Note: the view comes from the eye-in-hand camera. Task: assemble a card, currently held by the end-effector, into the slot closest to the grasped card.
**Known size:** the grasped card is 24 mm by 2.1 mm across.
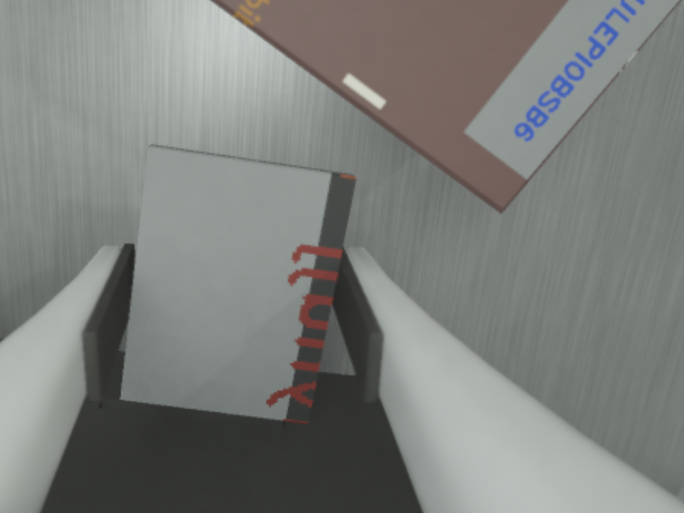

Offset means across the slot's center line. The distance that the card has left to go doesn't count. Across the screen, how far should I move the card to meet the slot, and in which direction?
2.8 mm to the left
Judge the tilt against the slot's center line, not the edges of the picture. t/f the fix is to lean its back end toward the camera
true
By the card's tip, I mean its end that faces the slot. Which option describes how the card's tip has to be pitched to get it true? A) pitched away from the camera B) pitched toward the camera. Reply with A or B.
A
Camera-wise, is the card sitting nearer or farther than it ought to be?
nearer
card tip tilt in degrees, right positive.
-2
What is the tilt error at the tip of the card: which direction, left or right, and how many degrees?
Left, 2°
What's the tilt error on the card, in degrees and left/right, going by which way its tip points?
2° left
